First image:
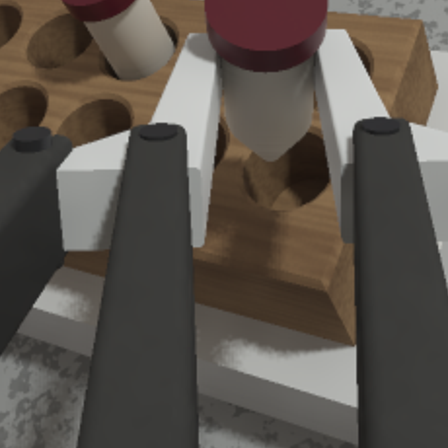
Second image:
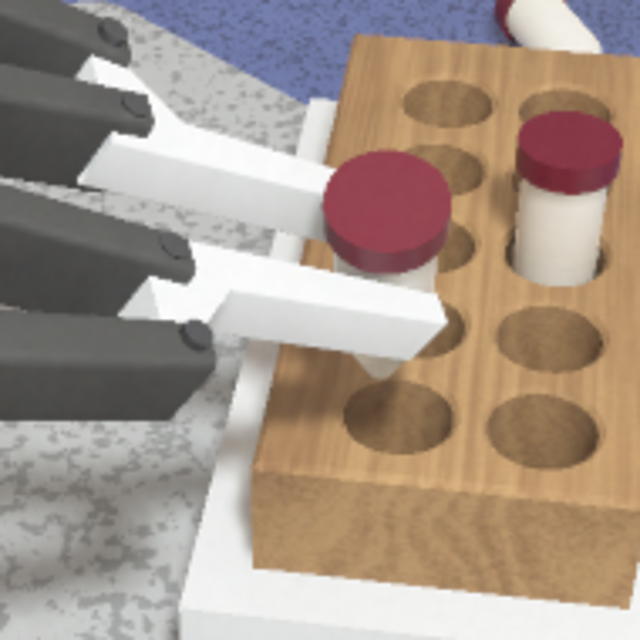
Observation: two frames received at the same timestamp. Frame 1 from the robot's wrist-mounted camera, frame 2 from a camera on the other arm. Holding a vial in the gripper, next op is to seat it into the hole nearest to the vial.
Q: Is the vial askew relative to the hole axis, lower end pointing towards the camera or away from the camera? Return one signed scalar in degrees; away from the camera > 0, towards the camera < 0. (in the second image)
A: 16

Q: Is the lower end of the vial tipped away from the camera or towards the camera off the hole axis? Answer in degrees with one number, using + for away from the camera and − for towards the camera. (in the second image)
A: 16

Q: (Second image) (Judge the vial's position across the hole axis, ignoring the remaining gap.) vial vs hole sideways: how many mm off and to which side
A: 3.6 mm, left

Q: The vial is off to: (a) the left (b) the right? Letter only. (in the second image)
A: a
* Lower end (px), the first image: (270, 152)
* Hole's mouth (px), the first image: (286, 165)
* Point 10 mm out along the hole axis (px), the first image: (273, 138)
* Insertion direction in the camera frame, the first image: [0.29, 0.67, 0.69]
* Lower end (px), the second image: (380, 369)
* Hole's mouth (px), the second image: (398, 412)
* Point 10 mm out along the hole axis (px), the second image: (401, 369)
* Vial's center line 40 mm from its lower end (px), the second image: (386, 226)
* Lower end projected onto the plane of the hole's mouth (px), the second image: (378, 413)
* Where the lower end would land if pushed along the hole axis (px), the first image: (284, 180)

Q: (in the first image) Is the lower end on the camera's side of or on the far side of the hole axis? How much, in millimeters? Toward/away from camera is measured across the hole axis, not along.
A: Camera's side, 3.1 mm
